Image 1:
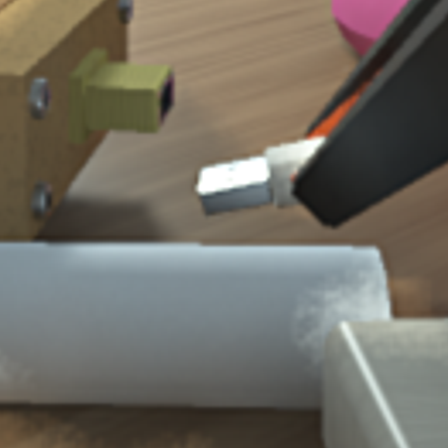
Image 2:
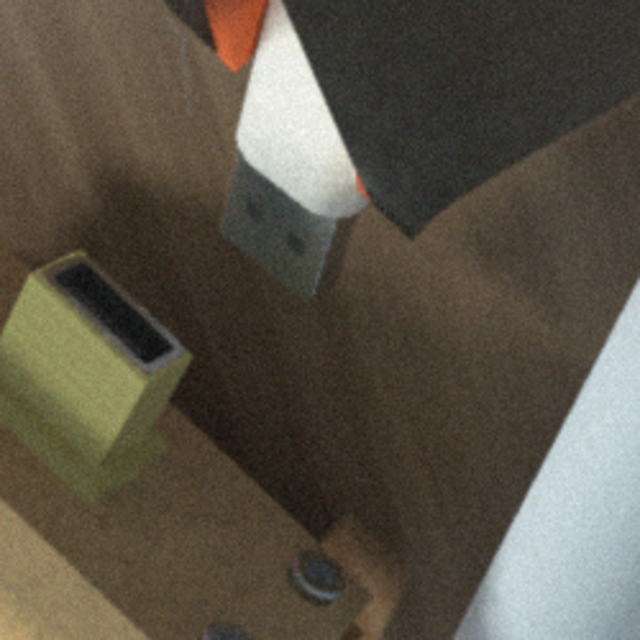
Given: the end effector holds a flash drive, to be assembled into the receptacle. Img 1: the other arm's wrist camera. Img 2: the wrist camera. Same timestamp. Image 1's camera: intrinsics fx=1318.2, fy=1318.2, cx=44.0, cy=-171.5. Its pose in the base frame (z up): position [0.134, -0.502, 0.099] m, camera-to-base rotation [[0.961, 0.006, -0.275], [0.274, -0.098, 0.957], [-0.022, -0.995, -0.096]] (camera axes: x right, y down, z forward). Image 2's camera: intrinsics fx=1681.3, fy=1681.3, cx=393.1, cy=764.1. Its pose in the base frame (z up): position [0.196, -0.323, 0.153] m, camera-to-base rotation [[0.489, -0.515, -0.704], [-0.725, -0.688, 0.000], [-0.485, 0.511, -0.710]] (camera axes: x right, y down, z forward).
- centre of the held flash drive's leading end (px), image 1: (203, 192)
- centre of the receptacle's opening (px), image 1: (166, 99)
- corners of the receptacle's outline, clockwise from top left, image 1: (172, 75), (172, 102), (159, 123), (159, 95)
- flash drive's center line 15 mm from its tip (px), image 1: (287, 175)
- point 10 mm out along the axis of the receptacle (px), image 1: (221, 102)
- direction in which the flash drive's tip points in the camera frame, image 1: [-0.95, 0.25, 0.18]
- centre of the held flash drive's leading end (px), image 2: (277, 259)
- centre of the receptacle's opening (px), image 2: (114, 312)
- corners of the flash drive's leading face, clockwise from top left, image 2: (217, 233), (245, 212), (336, 284), (308, 306)
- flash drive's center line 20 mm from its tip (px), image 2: (323, 101)
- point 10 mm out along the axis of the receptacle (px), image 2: (154, 237)
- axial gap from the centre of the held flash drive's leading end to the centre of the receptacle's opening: 8 mm
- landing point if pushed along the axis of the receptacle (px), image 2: (244, 312)
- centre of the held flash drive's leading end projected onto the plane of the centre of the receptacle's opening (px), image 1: (160, 189)

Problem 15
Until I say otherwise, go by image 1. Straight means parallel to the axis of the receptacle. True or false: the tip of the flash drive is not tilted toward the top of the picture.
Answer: True

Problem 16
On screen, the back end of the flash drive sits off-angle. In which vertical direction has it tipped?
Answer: Up

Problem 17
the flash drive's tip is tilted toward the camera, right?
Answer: yes

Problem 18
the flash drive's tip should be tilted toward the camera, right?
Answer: no

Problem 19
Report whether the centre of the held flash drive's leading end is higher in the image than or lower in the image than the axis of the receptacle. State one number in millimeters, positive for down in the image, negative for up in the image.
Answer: 16

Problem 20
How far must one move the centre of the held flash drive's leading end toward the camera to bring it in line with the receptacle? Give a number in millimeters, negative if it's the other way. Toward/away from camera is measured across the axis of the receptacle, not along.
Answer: -2

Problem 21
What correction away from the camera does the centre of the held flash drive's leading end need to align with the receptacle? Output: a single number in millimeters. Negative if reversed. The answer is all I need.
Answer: 2

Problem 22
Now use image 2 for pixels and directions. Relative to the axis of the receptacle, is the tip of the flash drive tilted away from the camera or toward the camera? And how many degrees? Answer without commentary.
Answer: away, 11.2°

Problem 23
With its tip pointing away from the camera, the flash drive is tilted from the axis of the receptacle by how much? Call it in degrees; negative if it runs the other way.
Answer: 11.2
